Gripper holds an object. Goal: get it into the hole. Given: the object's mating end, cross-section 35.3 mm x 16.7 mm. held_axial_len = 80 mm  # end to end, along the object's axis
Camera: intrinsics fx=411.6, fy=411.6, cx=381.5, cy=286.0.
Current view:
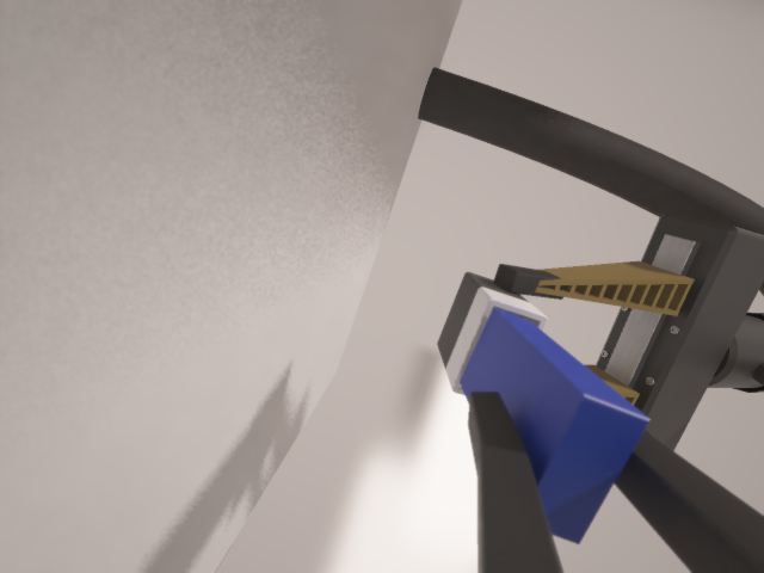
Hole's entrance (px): (498, 355)
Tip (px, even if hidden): (494, 351)
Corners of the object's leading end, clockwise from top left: (493, 307), (528, 321), (494, 393), (460, 380)
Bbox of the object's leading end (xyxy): [460, 307, 528, 393]
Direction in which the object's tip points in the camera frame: [0.02, -0.19, 0.98]
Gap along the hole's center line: 2.4 mm
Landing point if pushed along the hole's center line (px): (492, 349)
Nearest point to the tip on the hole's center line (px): (500, 357)

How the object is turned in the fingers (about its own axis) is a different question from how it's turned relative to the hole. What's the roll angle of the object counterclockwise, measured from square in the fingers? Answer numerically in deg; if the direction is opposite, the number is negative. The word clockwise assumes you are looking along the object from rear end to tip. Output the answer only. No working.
-21

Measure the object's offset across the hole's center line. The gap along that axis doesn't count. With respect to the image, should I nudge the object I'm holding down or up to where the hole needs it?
down

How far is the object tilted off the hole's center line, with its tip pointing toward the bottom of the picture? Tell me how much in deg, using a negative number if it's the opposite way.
3
